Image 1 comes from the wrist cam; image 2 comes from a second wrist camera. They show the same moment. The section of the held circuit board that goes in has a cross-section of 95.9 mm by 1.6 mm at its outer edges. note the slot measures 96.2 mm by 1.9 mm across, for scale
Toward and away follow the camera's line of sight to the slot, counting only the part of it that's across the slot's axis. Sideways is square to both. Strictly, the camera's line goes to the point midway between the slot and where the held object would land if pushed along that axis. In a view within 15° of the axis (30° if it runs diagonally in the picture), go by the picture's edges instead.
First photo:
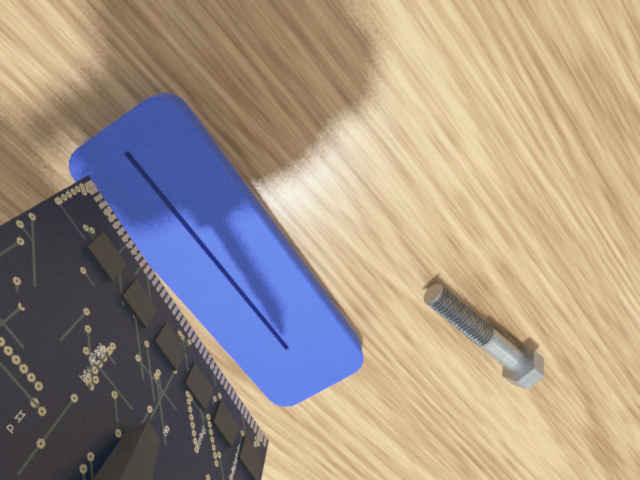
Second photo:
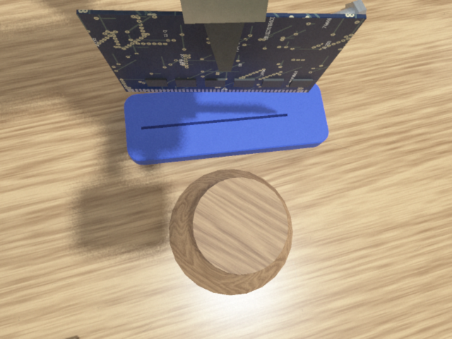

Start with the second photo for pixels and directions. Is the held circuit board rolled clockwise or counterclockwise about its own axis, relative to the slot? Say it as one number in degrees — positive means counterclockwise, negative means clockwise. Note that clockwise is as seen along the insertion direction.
-6
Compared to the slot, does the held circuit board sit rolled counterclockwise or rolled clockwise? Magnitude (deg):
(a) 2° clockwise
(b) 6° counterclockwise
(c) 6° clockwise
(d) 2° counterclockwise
c
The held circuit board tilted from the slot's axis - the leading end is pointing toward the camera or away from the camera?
away
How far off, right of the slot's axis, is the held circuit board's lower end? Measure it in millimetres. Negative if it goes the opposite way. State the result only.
-1.9
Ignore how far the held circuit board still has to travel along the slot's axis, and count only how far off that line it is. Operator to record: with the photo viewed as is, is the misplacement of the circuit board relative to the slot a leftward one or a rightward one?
Leftward
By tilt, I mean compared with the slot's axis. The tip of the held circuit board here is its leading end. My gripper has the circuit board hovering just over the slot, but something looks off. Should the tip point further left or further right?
Further left.
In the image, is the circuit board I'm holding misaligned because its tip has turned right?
Yes
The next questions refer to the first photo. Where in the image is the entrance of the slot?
(214, 260)
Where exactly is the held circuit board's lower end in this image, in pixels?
(186, 323)
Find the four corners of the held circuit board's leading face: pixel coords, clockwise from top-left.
(89, 185), (94, 183), (265, 435), (260, 436)
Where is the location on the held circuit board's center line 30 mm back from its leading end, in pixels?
(147, 396)
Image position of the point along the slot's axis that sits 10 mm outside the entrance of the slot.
(210, 272)
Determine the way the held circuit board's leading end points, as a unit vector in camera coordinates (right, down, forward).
[0.06, -0.40, 0.92]
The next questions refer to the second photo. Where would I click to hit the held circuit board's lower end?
(218, 90)
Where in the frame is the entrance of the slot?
(216, 121)
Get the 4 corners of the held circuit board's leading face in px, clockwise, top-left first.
(130, 88), (303, 89), (303, 92), (130, 91)
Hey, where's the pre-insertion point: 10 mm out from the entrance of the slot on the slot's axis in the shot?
(217, 115)
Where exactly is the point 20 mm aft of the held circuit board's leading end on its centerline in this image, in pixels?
(219, 75)
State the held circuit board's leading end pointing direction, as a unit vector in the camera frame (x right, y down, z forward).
[-0.05, 0.14, 0.99]
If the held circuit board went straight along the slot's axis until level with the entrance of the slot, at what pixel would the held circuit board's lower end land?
(213, 121)
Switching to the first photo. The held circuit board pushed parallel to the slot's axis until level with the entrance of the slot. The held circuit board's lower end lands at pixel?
(211, 256)
